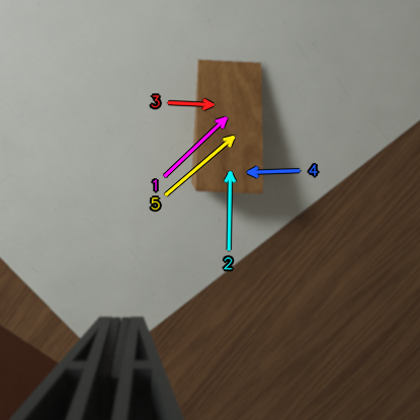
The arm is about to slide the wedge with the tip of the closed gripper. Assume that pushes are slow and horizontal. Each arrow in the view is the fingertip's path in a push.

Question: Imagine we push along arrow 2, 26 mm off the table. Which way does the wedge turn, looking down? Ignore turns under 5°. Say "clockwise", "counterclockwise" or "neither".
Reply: neither
